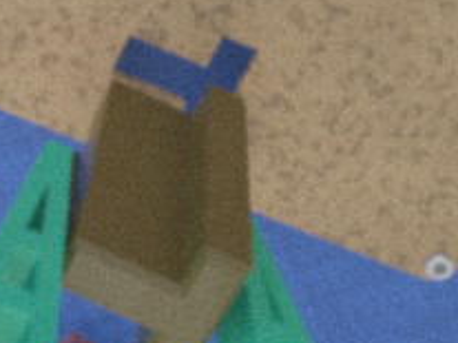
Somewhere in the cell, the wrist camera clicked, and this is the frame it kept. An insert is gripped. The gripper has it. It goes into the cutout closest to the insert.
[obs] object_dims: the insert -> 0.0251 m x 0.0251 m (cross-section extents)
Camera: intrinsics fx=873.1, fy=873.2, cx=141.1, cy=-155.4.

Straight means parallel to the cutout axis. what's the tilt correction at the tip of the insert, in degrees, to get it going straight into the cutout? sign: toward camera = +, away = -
+2°

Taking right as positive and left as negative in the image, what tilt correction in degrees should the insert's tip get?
-4°

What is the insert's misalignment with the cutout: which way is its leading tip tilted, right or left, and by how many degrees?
Right, 4 degrees

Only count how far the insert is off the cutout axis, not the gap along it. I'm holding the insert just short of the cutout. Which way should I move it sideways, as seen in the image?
Right.

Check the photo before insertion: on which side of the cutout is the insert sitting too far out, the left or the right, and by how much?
The left, 3.3 mm

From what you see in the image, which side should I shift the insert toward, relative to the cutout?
The right

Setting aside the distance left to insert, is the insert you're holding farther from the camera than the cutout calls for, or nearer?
Farther

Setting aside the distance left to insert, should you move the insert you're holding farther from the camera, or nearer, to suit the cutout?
Nearer

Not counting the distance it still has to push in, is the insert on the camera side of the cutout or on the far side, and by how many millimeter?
On the far side, 5.2 mm.
